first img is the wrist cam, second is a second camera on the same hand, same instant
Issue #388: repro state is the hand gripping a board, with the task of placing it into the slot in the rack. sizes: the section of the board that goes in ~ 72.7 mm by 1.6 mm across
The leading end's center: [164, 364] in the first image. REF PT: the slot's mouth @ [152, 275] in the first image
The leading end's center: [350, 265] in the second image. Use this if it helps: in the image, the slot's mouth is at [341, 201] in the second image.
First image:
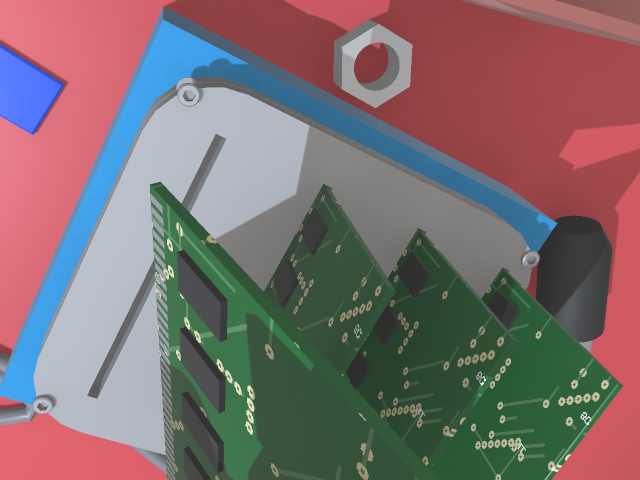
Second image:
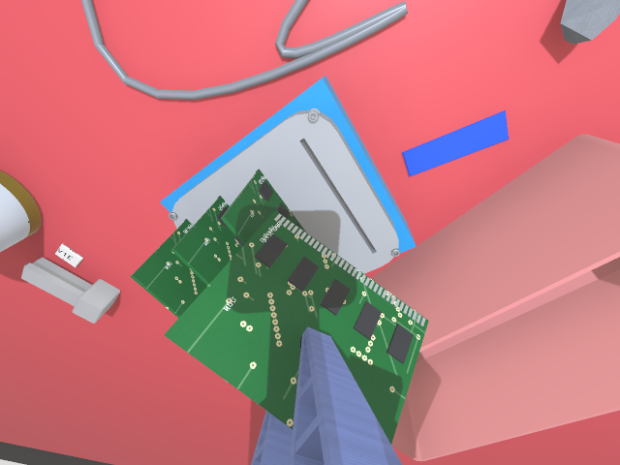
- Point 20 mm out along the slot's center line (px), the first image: [150, 318]
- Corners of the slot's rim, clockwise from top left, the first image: [214, 136], [225, 141], [98, 397], [87, 394]
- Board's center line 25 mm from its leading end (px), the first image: [240, 473]
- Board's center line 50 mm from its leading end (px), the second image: [281, 389]
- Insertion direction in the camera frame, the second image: [0.12, -0.53, 0.84]
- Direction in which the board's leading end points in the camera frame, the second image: [0.49, -0.67, 0.55]
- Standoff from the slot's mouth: 46 mm
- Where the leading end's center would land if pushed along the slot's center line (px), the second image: [348, 211]
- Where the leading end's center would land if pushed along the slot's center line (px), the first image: [164, 250]
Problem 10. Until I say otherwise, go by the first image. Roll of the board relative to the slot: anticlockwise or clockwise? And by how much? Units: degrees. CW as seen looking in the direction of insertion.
Anticlockwise, 29 degrees
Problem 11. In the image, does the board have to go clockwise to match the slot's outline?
Yes.
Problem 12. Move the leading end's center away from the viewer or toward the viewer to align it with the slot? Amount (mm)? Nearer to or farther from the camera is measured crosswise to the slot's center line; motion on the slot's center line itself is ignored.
Away, 6 mm
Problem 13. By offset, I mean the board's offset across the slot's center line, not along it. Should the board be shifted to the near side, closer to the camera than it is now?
No
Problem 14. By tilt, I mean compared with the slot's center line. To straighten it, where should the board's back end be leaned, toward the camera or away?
It should be leaned toward the camera.
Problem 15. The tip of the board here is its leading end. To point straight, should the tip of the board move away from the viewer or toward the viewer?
away
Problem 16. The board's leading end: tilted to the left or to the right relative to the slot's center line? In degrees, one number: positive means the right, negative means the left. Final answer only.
-26
